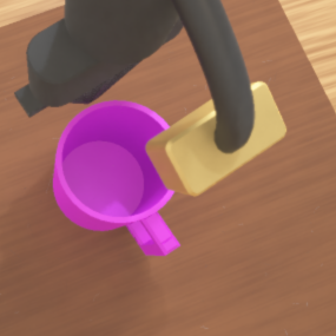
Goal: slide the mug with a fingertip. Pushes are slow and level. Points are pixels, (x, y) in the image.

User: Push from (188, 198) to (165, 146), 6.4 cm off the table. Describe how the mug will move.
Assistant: It slides, and turns counterclockwise by about 30° (seen from above).
